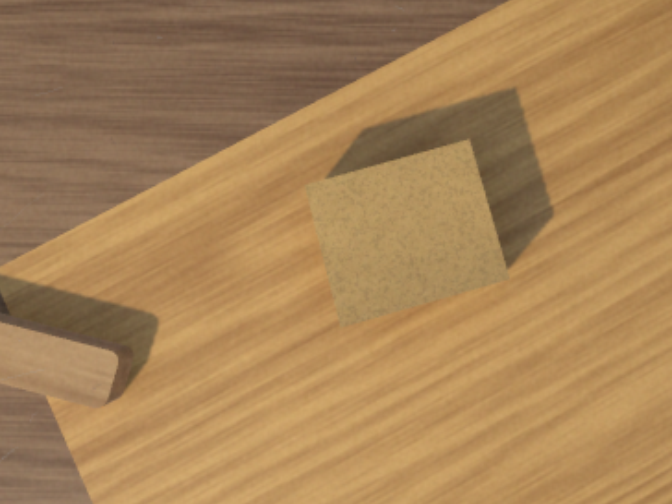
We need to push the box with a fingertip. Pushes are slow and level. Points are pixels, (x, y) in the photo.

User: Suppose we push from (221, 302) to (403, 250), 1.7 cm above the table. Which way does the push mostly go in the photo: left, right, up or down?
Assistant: right

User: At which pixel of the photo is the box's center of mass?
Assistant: (407, 232)

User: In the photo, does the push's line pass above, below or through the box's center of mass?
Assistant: Below it

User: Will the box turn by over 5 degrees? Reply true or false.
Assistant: true
